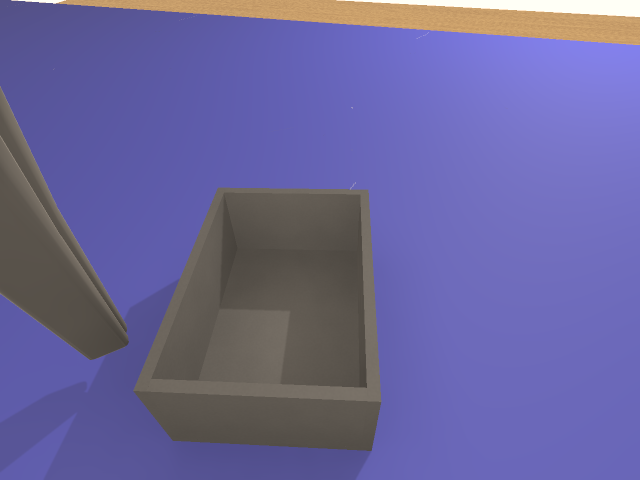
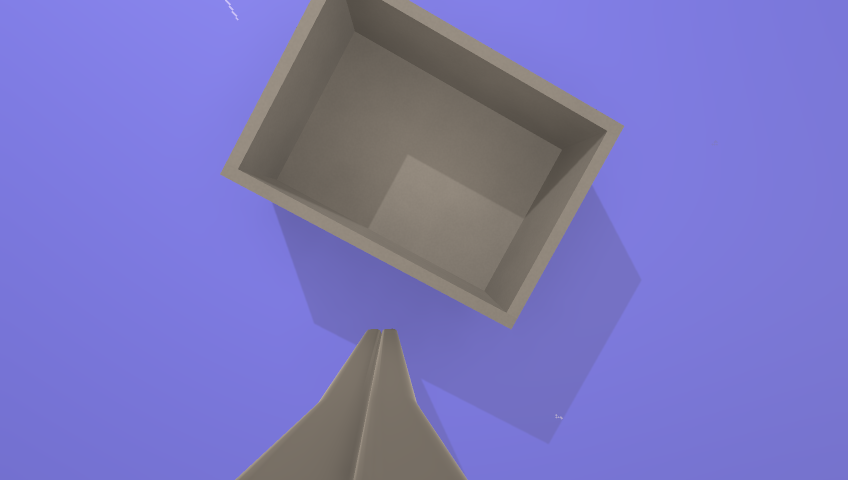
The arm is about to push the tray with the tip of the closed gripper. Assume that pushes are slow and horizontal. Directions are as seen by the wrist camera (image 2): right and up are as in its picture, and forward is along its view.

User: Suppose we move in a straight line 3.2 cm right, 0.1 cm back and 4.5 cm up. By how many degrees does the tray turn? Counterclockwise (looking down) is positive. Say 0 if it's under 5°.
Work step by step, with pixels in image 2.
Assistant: The push goes from (382, 347) to (465, 229).
In image 2, it goes mostly up.
The center of mass is at (422, 160).
The push's line passes right of the center of mass.
Pushing up, right of the center of mass, turns it counterclockwise.
Answer: 23
